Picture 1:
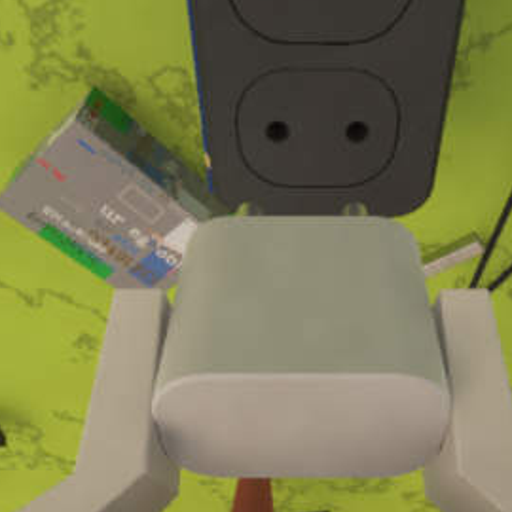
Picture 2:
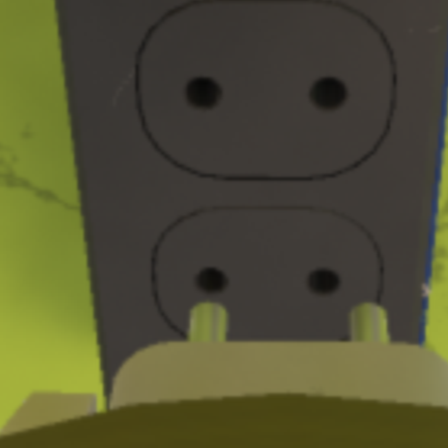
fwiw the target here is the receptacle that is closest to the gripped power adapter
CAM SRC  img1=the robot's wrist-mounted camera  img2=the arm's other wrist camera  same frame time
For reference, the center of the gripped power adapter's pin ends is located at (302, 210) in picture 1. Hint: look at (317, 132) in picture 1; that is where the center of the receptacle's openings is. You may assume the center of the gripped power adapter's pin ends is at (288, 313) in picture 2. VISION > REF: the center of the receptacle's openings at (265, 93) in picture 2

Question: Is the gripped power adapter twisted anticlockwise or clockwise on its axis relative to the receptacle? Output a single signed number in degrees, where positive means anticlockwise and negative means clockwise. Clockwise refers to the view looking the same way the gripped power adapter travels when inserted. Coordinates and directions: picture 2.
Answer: 0
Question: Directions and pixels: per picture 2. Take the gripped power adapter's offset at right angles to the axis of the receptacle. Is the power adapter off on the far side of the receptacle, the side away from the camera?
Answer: Yes
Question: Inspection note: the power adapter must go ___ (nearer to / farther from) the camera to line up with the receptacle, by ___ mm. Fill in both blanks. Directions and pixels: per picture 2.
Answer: Nearer to, 6.8 mm
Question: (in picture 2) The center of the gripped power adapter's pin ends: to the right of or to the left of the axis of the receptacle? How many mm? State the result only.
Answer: 3.8 mm right
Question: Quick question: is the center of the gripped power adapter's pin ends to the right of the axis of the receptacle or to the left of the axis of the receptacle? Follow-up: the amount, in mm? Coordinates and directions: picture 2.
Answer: 3.8 mm right
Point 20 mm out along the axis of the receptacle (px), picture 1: (319, 177)
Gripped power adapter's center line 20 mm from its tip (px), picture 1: (302, 283)
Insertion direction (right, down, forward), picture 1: [0.00, -0.69, 0.73]
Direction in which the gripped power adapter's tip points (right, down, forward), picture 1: [0.00, -0.69, 0.73]
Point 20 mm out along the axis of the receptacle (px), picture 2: (262, 165)
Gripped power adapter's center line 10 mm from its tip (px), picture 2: (288, 372)
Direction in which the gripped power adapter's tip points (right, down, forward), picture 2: [0.01, -0.55, 0.84]
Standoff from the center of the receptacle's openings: 42.3 mm
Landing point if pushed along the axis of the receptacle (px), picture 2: (289, 132)
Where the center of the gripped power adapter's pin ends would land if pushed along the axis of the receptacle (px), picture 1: (302, 105)
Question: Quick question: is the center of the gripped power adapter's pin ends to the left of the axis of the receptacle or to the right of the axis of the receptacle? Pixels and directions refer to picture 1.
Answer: Left
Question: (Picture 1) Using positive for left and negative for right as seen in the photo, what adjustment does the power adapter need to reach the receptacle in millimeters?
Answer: -3.5 mm
